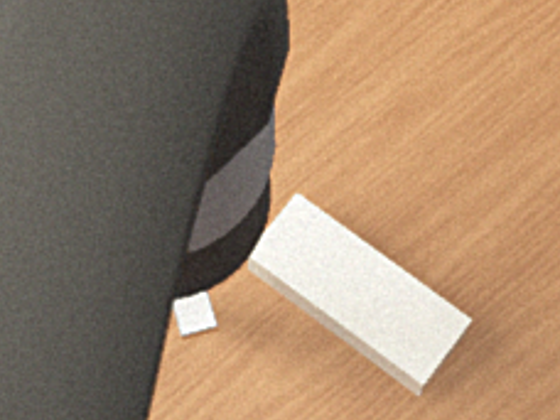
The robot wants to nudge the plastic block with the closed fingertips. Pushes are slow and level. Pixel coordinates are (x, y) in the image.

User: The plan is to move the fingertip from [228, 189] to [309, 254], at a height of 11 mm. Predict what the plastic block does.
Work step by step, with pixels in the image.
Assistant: In the image, it goes mostly right.
The center of mass is at [357, 294].
The push's line passes through the center of mass.
Pushing right, through the center of mass, slides it with almost no turn.
Answer: It slides along with almost no turn.
